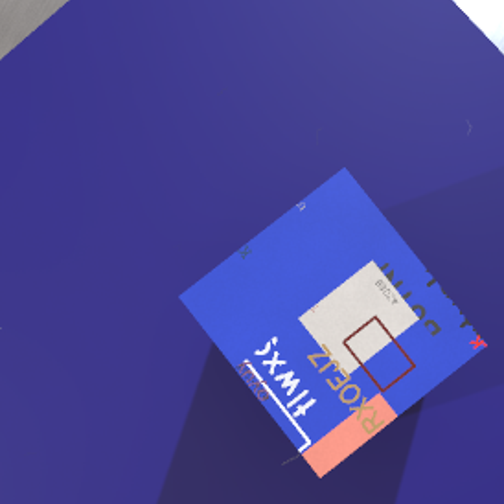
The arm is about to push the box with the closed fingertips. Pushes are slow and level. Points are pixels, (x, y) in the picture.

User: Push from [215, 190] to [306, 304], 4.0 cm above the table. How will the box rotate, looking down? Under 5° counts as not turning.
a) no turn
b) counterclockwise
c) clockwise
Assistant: a
